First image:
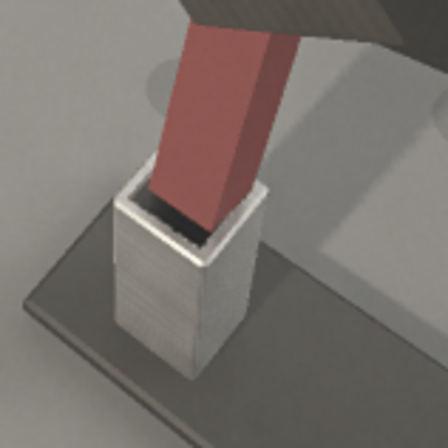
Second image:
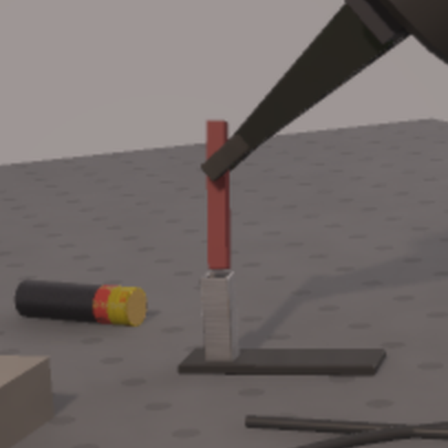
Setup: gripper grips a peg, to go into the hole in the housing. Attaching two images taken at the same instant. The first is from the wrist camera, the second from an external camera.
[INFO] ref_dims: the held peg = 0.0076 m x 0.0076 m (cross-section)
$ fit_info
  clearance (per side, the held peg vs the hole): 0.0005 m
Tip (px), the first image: (199, 191)
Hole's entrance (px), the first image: (189, 193)
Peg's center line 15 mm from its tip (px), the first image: (227, 93)
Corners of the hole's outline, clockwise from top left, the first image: (179, 142), (248, 188), (200, 247), (131, 197)
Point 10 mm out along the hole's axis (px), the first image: (193, 149)
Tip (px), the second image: (219, 269)
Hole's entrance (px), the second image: (217, 275)
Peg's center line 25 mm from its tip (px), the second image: (218, 208)
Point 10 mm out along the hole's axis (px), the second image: (215, 251)
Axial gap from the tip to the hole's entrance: 3 mm
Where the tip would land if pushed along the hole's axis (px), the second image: (219, 275)
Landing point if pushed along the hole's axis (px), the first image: (198, 202)

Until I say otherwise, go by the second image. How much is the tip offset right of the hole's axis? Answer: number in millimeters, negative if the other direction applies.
1

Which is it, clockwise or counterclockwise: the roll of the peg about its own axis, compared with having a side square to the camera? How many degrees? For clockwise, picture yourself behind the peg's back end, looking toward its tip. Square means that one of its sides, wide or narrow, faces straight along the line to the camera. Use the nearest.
Hard to tell from this view: somewhere between 26.0° clockwise and 29.0° counterclockwise. I'd look again from closer, or from another side.

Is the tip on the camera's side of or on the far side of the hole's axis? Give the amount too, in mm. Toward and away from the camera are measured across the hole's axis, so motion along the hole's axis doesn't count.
1 mm to the camera's side

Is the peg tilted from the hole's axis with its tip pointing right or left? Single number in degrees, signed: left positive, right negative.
2.8

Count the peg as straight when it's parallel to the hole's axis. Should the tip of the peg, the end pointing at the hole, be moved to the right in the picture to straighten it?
Yes

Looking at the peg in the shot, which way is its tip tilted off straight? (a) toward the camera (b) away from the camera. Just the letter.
a

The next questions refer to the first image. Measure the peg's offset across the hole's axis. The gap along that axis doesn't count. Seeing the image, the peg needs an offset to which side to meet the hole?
The left

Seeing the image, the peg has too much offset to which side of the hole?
The right

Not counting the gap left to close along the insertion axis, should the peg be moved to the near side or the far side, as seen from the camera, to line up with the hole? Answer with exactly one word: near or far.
far

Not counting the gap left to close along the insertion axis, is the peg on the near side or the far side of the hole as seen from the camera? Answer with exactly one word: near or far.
near
